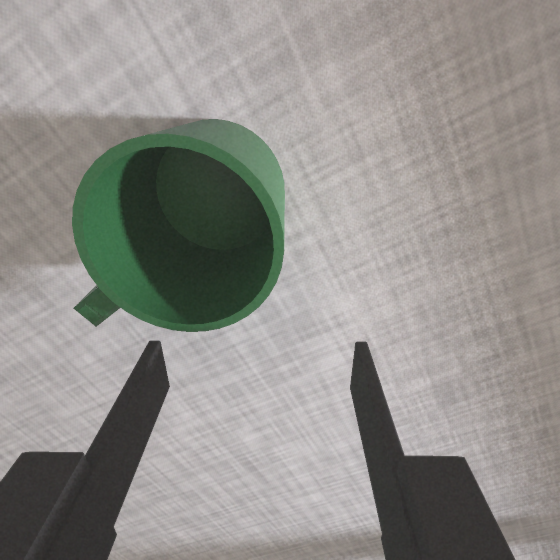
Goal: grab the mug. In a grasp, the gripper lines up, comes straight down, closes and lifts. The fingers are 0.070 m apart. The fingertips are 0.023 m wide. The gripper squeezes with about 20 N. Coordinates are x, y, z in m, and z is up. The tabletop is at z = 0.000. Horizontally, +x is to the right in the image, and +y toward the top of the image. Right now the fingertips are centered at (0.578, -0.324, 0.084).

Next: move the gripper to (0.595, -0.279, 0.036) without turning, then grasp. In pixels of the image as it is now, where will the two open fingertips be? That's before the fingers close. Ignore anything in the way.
(221, 210) and (381, 210)

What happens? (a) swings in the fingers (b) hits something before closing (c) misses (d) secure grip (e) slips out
d

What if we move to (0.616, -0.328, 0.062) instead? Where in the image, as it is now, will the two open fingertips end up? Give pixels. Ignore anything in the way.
(268, 336) and (430, 337)

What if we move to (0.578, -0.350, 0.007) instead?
(211, 309) and (326, 310)

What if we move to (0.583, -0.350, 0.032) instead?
(210, 334) and (339, 335)

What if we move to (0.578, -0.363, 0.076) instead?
(184, 417) and (340, 418)
